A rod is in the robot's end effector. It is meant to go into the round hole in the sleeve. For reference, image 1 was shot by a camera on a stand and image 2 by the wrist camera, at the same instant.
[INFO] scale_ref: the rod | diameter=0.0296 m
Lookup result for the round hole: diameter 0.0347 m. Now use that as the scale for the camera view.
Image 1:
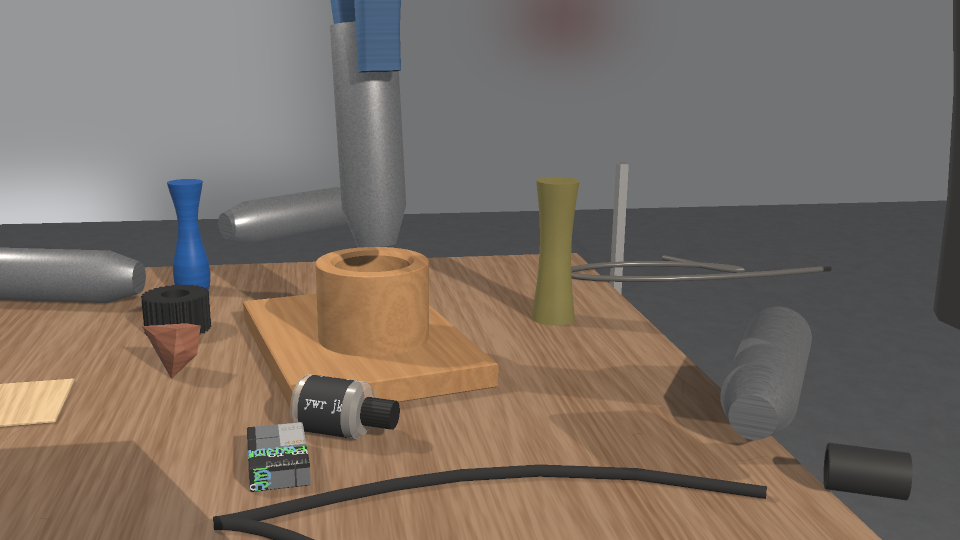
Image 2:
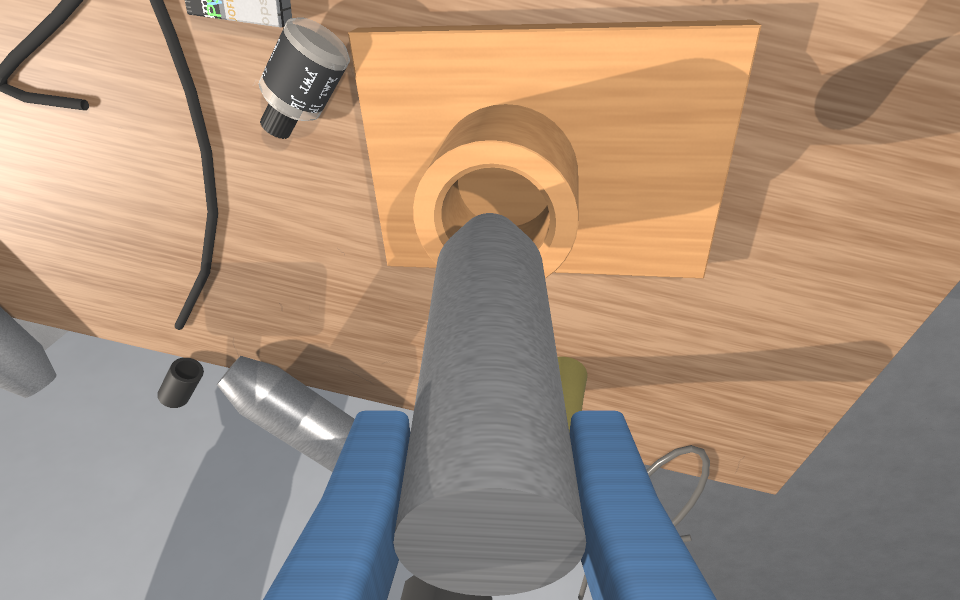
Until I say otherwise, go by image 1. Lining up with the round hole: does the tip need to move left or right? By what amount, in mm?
Left, 2.0 mm
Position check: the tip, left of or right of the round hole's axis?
Right
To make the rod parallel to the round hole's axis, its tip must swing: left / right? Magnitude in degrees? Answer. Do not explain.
Left, 2°
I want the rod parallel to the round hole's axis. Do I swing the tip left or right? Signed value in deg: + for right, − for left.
-2
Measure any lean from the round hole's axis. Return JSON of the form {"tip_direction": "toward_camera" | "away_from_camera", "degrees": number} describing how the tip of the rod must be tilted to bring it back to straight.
{"tip_direction": "away_from_camera", "degrees": 7}
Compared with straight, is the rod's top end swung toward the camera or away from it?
The top end is swung away from the camera.
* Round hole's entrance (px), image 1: (372, 260)
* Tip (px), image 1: (376, 244)
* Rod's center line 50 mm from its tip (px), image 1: (369, 135)
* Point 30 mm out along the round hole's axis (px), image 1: (371, 197)
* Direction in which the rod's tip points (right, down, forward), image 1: [0.04, 0.99, 0.15]
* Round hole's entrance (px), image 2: (494, 222)
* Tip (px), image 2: (489, 240)
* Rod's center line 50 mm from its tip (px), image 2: (489, 344)
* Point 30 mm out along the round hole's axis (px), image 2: (480, 273)
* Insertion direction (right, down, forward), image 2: [0.13, -0.57, 0.81]
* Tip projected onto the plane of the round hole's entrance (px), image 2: (493, 228)
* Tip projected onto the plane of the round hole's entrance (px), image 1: (376, 260)
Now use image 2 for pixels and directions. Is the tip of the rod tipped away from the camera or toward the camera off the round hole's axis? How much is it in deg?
Away, 2°
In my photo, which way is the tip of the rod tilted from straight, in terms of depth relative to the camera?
Away from the camera
